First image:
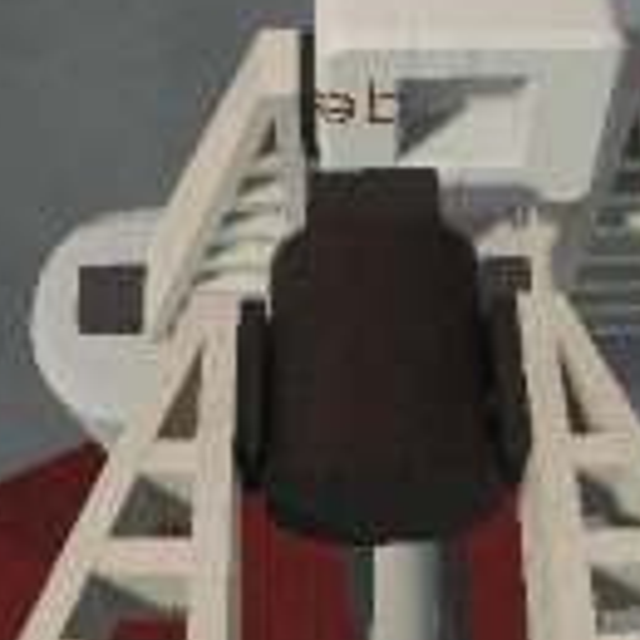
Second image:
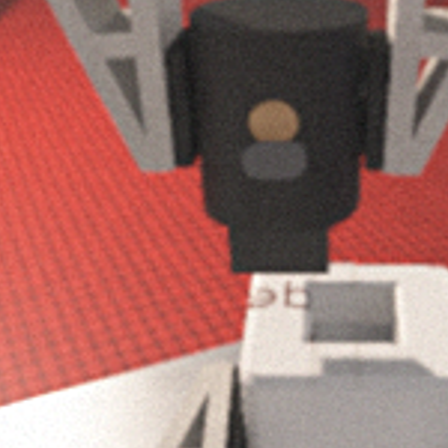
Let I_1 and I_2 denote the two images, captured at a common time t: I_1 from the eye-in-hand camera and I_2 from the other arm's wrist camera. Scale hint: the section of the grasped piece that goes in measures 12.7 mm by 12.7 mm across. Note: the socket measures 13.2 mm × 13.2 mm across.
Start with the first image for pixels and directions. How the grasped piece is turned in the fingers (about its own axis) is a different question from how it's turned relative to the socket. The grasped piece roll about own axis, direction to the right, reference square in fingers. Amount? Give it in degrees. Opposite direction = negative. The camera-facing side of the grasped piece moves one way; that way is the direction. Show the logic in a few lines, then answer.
Across its tip, its midline runs from (312, 208) to (431, 205)
Square in the fingers, that would run from (312, 207) to (431, 206)
So it's rolled about 1° to the left
Answer: -1
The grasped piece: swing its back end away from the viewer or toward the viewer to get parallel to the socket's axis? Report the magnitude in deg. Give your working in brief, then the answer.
If it were straight, the grasped piece would be seen about 52° from end-on
It's seen about 52° from end-on
Its back end leans 52 - 52 = 0°
Answer: 0°
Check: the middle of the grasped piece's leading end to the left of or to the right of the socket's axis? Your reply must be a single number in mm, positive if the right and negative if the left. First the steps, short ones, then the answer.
Tip at (372, 206), socket at (462, 124)
Gap along the axis ≈ 10.8 mm
Pushed straight in, it lands at (369, 127)
Its miss has a component of 93.5 px to the left
Scale that way ≈ 9.36 px/mm
Offset = 93.5 / 9.36 = 10.0 mm
Answer: -10.0
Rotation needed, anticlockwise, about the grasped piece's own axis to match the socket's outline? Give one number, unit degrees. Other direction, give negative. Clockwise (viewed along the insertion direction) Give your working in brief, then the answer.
Across its tip, its midline runs from (312, 208) to (431, 205)
Matched to the socket, that would run from (312, 208) to (431, 205)
So it's rolled about 0°
Answer: 0
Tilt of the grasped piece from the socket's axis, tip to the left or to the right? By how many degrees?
0°
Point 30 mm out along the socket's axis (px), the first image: (487, 368)
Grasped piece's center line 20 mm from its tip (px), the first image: (378, 379)
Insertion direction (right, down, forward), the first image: [-0.04, -0.81, 0.59]
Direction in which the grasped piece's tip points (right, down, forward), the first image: [-0.04, -0.81, 0.59]
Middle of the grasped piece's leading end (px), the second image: (282, 248)
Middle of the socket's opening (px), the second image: (353, 310)
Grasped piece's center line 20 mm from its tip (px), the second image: (279, 111)
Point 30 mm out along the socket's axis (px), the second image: (362, 118)
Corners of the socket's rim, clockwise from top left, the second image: (309, 282), (396, 283), (402, 341), (307, 340)
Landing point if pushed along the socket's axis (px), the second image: (284, 310)
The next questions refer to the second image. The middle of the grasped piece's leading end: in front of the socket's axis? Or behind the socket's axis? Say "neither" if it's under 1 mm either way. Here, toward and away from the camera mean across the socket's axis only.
neither
